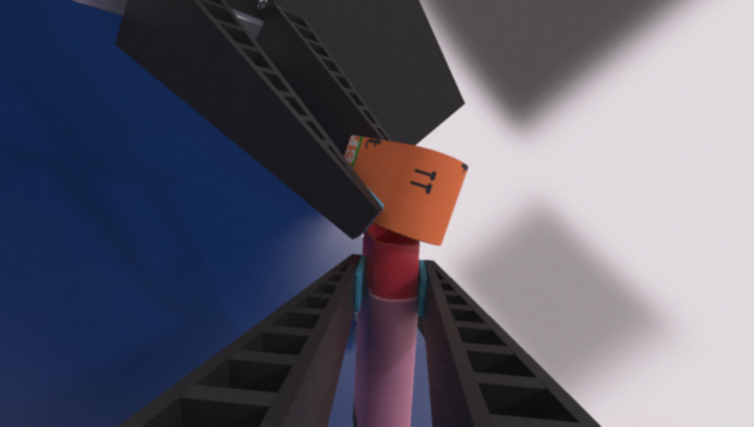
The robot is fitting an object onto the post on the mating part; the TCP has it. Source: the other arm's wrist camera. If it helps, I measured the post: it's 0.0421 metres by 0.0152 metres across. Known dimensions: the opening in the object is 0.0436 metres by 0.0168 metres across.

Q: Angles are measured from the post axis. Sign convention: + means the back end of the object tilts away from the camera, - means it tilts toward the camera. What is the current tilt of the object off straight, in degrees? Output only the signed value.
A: +6
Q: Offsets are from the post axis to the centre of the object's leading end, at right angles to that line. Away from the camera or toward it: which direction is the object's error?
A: Toward the camera.
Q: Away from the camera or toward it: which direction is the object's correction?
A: Away from the camera.
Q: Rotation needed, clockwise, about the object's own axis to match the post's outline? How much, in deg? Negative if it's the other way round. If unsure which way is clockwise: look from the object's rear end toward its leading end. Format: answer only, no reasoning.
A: 32
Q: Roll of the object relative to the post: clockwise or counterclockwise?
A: Counterclockwise
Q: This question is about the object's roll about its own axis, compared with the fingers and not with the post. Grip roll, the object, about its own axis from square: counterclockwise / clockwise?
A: Clockwise
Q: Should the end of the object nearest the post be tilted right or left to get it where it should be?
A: right
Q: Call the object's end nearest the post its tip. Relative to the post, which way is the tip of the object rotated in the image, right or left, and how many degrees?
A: Left, 16 degrees
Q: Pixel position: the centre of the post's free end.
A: (388, 232)
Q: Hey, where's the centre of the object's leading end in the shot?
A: (380, 222)
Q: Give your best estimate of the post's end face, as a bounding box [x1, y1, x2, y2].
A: [363, 222, 419, 245]
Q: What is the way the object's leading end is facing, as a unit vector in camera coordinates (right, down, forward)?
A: [-0.32, 0.95, 0.05]
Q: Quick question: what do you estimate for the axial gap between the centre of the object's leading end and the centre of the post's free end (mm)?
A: 4.7 mm
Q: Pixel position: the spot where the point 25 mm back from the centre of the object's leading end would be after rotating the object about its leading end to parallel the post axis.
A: (384, 148)
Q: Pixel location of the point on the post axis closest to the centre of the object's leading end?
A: (389, 219)
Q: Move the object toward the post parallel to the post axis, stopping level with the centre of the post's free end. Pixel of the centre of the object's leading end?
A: (379, 236)
